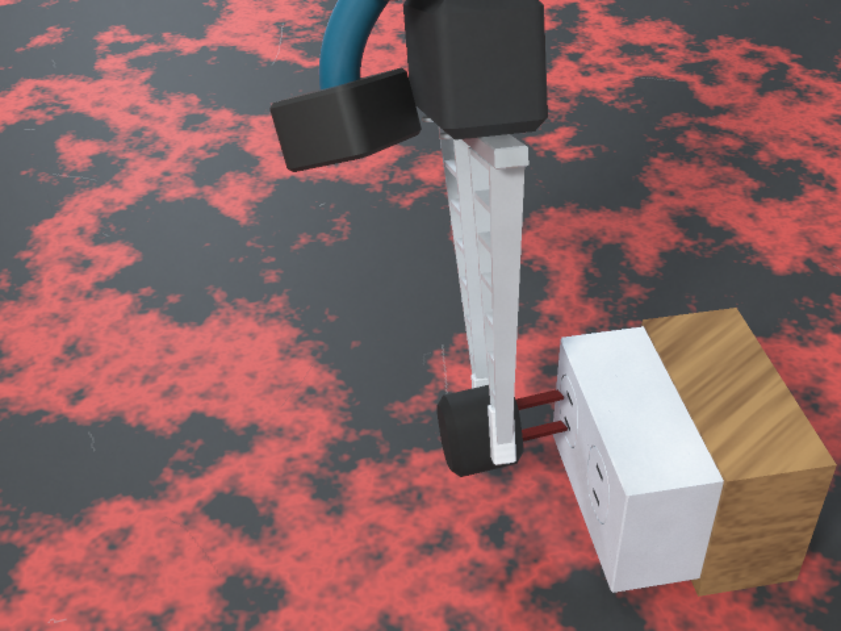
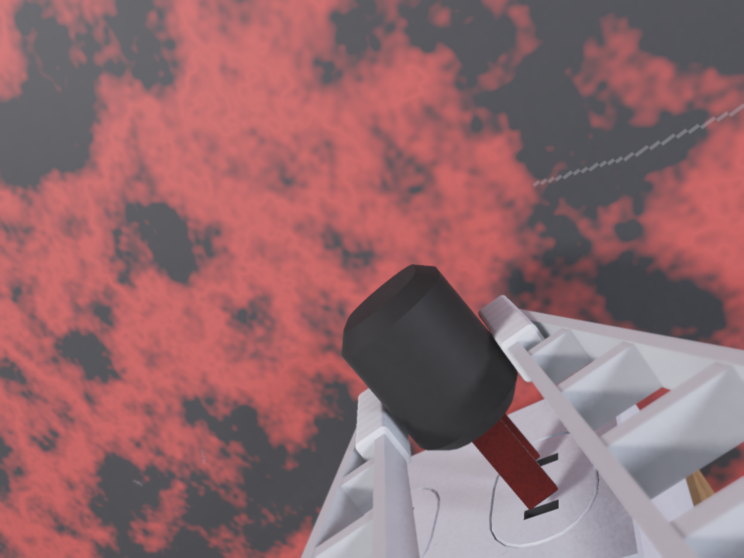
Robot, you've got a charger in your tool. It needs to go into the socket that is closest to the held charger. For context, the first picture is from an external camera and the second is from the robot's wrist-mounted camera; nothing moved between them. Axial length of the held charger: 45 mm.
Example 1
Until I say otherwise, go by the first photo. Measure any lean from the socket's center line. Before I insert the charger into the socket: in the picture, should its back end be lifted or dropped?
Lifted
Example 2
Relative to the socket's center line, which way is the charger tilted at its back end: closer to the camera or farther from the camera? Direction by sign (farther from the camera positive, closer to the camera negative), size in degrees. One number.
-1
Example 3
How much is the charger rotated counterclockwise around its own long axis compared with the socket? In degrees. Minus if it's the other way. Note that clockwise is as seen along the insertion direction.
20
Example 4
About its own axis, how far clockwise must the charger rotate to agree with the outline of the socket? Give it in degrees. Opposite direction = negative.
20
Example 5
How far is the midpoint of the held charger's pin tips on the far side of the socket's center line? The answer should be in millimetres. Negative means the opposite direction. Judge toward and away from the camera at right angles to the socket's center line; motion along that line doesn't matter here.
-0.9
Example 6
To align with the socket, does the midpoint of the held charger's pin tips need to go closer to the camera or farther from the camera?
Farther
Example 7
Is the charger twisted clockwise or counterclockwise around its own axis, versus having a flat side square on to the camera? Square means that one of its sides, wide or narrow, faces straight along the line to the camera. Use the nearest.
Clockwise
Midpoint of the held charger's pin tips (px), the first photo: (563, 409)
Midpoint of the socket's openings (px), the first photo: (568, 411)
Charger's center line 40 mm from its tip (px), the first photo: (458, 434)
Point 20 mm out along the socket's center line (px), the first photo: (515, 418)
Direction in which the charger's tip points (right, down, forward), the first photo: [0.96, -0.21, 0.16]
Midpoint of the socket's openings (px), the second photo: (541, 484)
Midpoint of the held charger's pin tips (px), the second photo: (535, 480)
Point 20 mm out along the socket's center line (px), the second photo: (481, 404)
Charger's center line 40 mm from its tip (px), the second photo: (398, 317)
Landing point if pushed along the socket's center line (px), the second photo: (541, 489)
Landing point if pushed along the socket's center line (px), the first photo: (568, 409)
